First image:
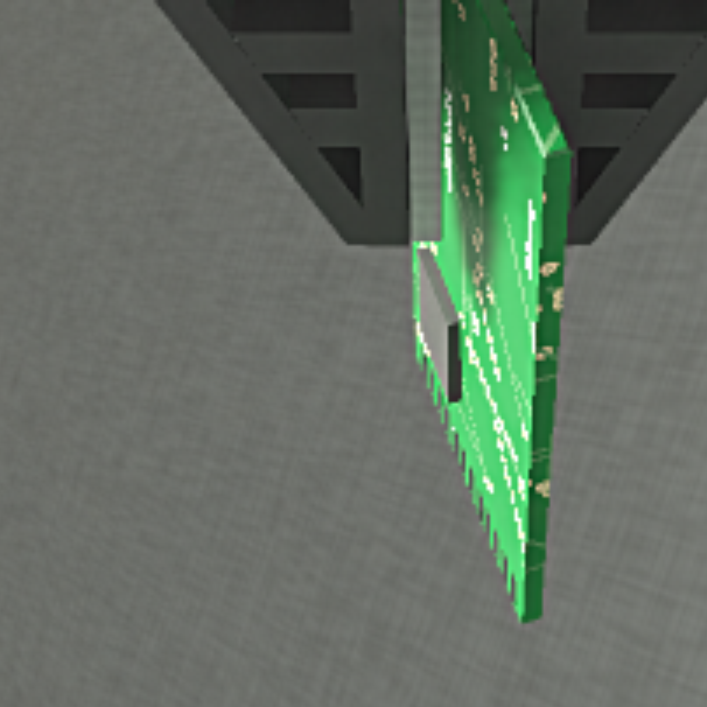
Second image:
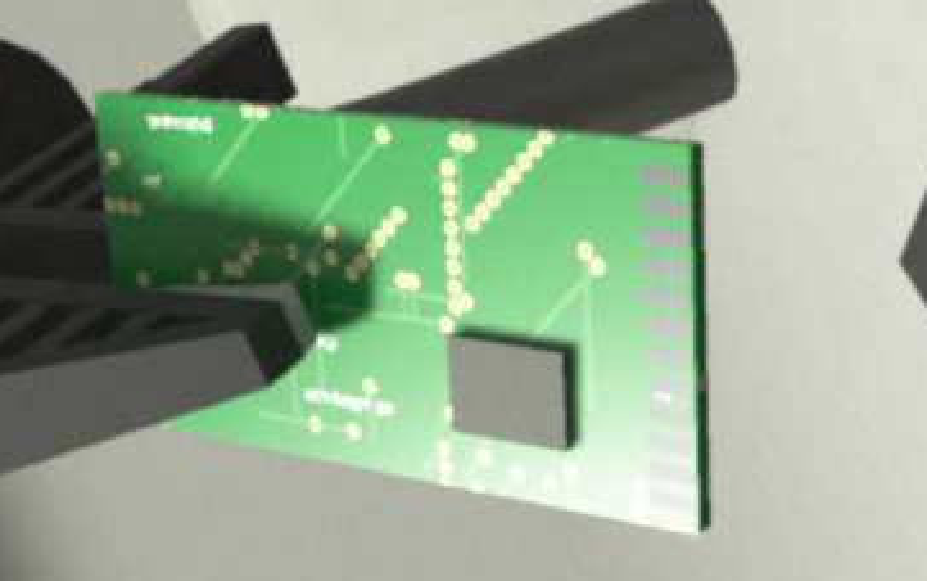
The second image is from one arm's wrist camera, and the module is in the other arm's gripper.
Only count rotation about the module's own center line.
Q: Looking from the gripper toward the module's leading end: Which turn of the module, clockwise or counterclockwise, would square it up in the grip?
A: Clockwise
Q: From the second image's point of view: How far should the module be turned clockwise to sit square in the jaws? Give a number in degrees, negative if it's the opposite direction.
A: -18.6
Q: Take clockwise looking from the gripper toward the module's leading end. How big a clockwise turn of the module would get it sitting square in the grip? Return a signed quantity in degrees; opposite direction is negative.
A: 18.6
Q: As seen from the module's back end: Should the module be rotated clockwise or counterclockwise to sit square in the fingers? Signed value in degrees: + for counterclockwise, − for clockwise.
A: -18.6
